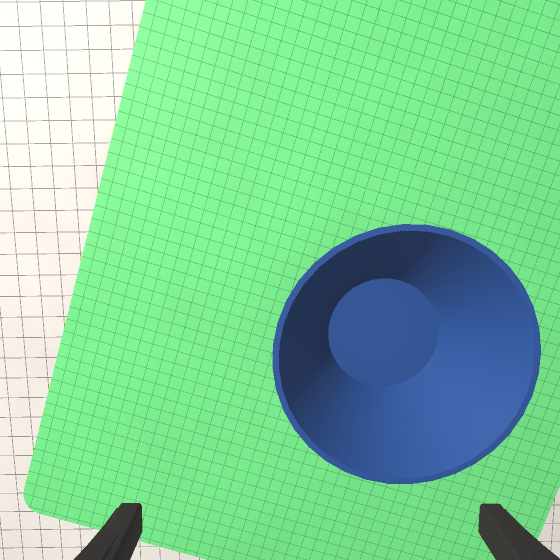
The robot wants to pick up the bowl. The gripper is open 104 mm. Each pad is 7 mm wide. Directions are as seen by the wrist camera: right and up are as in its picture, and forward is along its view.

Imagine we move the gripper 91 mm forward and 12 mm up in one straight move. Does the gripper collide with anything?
No

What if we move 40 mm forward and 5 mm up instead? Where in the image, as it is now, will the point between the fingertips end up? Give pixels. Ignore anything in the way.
[304, 453]

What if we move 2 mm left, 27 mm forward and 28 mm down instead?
[301, 556]

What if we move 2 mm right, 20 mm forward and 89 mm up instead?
[313, 236]
